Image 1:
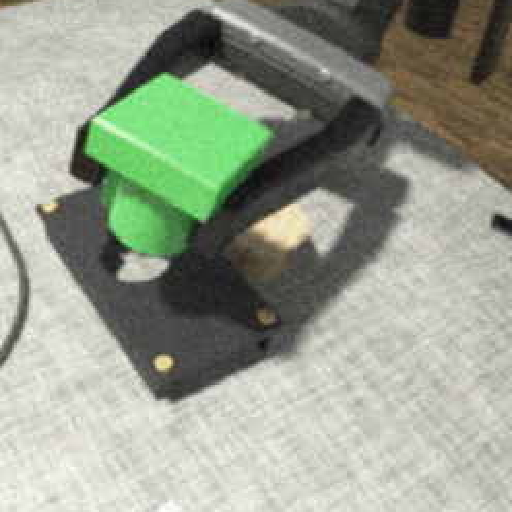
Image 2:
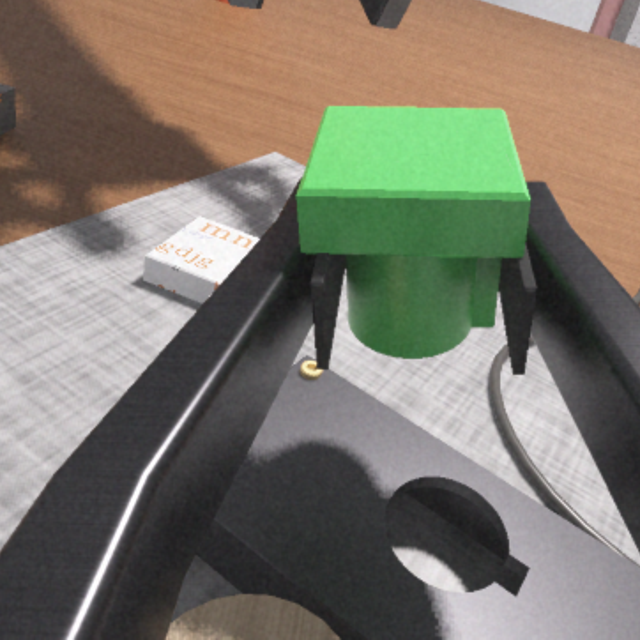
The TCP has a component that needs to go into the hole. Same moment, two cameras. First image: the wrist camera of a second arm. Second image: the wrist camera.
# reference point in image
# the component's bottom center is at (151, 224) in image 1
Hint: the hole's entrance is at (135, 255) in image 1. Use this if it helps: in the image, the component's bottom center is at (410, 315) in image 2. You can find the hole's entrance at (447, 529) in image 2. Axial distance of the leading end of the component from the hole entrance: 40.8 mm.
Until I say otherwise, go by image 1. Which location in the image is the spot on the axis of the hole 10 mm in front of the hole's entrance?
(135, 237)

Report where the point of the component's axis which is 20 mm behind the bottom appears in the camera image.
(168, 180)

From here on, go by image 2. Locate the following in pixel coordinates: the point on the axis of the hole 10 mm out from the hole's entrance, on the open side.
(460, 500)

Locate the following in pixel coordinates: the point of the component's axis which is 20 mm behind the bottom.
(411, 241)

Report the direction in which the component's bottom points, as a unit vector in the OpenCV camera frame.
[-0.01, 0.86, 0.52]

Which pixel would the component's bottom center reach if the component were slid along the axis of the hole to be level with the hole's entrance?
(369, 443)

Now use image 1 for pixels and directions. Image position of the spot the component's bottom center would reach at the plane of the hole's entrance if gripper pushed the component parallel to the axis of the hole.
(150, 305)

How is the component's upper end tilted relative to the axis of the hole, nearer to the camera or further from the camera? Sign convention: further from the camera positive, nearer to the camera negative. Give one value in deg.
-4

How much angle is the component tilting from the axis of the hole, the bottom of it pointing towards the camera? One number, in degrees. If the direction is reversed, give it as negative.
-4

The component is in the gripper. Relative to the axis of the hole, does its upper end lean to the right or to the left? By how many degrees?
13° right

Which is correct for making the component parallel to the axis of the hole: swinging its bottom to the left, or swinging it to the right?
right

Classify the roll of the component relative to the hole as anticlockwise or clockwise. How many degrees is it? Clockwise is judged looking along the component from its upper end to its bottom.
30° anticlockwise

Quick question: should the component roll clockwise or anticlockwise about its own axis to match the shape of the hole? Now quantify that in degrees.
30° clockwise

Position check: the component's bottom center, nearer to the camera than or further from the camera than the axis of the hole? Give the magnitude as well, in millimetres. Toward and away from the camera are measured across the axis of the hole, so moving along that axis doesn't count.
27.9 mm nearer

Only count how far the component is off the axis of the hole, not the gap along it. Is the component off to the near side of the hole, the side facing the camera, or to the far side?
near

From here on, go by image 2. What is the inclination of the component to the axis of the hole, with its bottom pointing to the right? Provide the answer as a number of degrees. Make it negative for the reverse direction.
+12

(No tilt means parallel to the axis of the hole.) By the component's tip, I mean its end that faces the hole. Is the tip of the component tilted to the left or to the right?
The tip is tilted to the right.

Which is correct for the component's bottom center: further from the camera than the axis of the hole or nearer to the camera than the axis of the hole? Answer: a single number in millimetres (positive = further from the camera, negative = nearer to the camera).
+14.8

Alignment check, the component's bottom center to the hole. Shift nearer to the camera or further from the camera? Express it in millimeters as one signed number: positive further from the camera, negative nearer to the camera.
-14.8
